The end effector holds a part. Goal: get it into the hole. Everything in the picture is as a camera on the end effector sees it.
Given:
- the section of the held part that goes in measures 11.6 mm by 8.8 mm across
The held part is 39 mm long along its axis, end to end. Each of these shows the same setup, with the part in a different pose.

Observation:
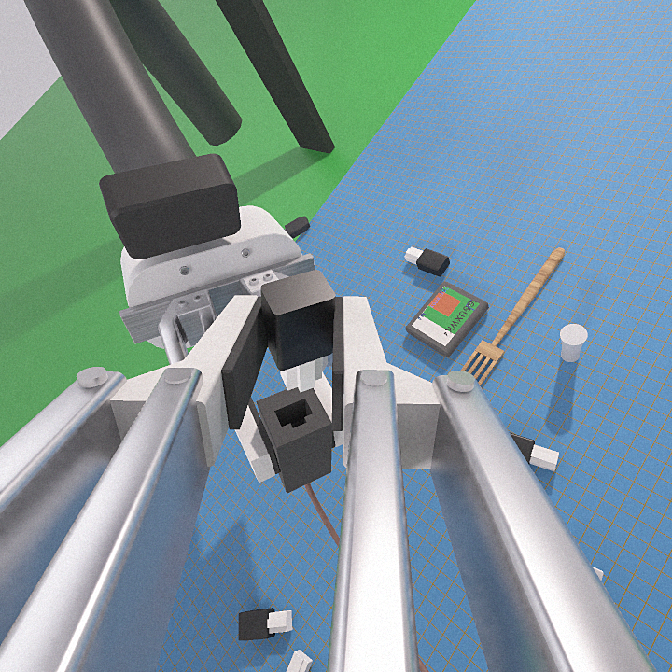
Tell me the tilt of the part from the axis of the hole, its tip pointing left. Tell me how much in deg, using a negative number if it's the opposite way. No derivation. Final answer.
2

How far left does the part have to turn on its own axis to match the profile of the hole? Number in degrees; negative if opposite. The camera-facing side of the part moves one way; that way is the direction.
-1

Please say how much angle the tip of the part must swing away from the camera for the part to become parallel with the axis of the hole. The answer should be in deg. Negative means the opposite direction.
0
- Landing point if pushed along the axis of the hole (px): (303, 405)

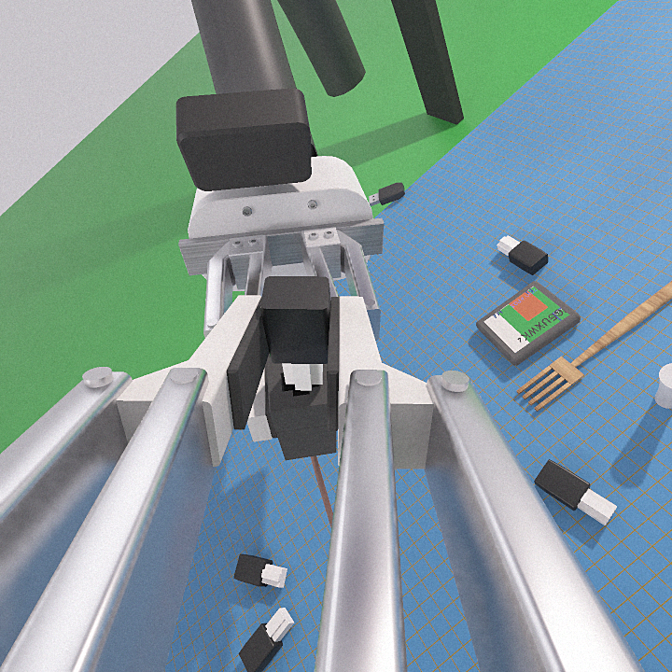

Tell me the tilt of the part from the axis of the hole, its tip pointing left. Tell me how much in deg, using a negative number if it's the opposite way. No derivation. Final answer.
1

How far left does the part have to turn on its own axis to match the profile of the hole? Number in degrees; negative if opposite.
-9

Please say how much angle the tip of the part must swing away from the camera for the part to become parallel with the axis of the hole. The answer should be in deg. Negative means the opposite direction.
4
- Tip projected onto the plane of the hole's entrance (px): (304, 377)

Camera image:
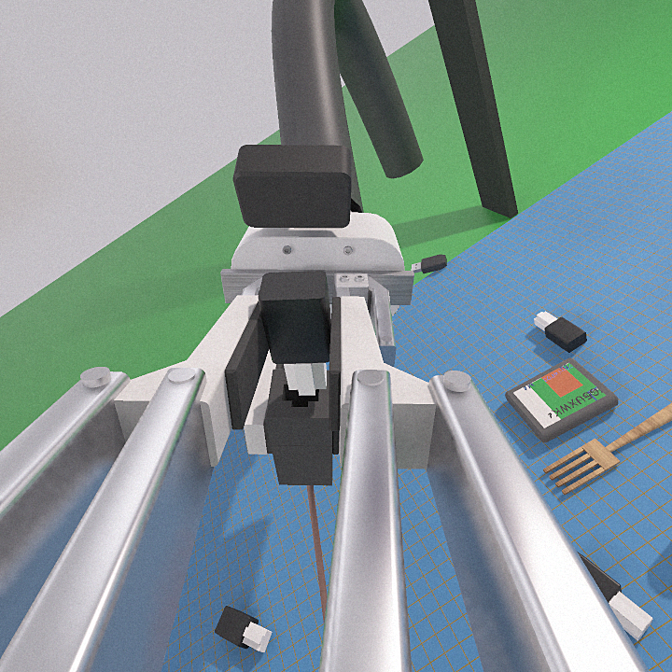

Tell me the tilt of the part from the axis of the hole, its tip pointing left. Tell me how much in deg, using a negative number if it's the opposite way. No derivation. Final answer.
-3

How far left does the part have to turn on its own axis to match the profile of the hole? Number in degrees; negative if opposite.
0

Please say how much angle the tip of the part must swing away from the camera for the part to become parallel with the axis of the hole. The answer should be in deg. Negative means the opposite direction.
1
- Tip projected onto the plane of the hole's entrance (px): (309, 392)

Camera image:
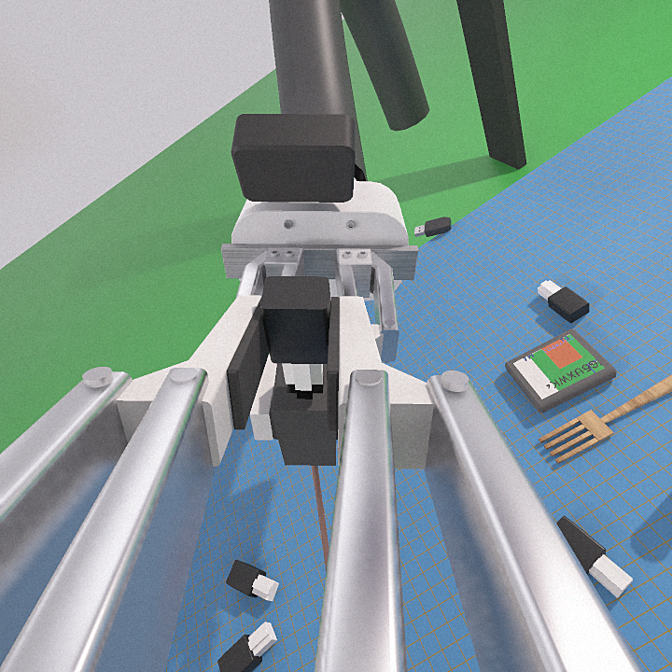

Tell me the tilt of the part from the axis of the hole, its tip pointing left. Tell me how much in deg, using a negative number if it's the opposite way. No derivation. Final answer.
0

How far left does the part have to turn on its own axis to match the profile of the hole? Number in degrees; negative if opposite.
0

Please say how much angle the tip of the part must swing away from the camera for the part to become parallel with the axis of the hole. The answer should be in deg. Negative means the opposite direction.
0
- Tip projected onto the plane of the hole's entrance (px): (305, 384)
